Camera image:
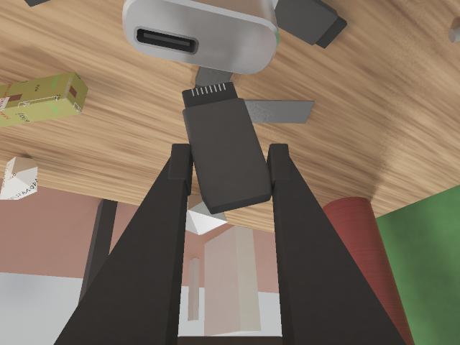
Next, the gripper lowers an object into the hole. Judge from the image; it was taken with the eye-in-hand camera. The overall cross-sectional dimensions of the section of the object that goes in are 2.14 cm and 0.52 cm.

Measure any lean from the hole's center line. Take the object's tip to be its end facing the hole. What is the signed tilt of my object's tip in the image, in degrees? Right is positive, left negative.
-12°
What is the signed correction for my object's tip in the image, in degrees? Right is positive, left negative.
12°
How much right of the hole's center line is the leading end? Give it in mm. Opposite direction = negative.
17
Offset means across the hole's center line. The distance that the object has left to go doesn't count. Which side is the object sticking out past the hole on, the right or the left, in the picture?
right
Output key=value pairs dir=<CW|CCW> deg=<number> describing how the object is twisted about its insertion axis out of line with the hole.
dir=CCW deg=15
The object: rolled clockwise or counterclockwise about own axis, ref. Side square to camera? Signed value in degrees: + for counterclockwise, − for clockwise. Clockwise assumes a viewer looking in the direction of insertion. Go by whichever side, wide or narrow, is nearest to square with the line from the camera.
-8
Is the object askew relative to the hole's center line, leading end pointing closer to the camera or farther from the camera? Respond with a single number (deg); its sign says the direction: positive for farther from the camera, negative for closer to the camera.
-2
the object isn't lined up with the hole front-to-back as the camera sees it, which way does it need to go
forward, toward the camera
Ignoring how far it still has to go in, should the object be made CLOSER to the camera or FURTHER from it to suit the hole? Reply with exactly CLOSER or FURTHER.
CLOSER
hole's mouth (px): [166, 41]
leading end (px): [207, 90]
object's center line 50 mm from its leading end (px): [239, 199]
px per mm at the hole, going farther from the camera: 2.4
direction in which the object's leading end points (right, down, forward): [-0.25, -0.86, 0.44]
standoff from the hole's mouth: 9 mm
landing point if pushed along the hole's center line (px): [207, 75]
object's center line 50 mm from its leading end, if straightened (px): [208, 199]
